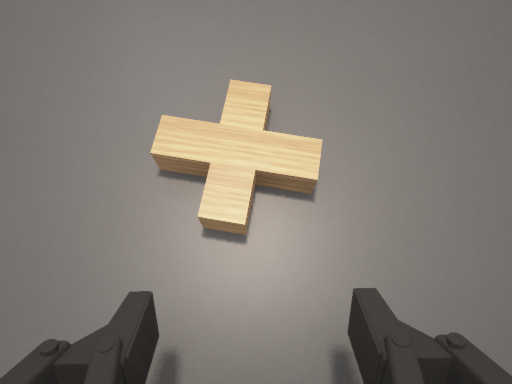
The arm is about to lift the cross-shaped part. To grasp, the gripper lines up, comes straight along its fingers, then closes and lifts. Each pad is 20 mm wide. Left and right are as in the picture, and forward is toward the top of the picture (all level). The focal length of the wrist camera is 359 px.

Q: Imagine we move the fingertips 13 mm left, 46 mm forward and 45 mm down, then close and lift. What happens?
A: It's held firmly, and lifts cleanly.
